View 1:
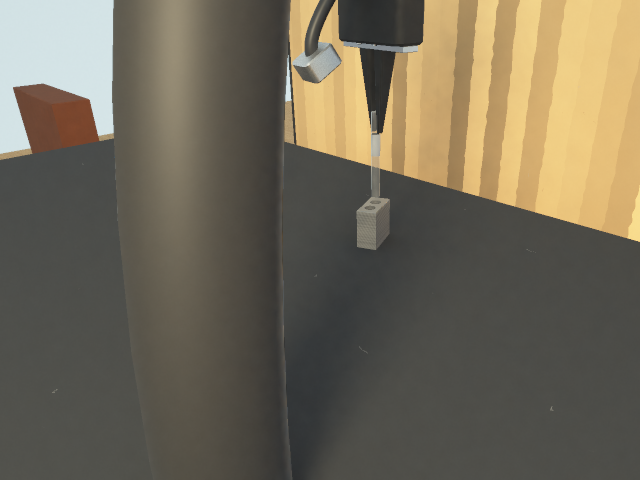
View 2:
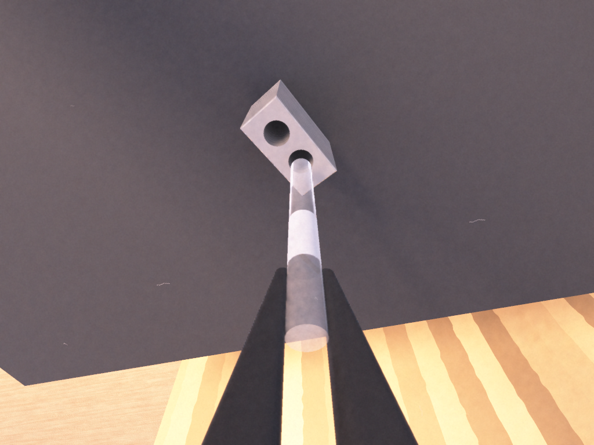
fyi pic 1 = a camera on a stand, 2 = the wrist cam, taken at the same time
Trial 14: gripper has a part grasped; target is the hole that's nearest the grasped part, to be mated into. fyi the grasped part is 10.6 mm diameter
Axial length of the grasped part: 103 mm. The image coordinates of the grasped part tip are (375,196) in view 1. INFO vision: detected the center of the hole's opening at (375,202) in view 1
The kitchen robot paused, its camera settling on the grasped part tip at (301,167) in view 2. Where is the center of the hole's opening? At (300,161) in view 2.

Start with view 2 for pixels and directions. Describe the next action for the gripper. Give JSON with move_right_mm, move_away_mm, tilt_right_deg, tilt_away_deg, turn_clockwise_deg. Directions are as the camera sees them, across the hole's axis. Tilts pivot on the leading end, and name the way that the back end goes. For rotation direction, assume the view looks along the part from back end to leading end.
{"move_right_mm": 0.0, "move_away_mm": 0.1, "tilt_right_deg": 0, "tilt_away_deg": 0, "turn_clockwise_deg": 0}

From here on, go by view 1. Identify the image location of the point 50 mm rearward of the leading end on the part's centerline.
(375,156)

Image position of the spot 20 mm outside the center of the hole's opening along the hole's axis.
(375,186)

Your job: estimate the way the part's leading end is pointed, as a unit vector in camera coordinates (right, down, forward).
[0.05, 0.90, 0.43]

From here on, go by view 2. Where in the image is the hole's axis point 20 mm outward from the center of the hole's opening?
(301,177)

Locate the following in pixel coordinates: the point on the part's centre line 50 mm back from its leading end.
(302,219)

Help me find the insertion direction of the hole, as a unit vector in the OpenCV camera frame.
[0.00, -0.55, 0.84]

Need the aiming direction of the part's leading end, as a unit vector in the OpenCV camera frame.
[0.00, -0.55, 0.84]

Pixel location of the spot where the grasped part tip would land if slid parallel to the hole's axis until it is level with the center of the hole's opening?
(300,161)

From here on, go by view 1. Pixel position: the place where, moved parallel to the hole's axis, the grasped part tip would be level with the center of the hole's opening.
(375,202)
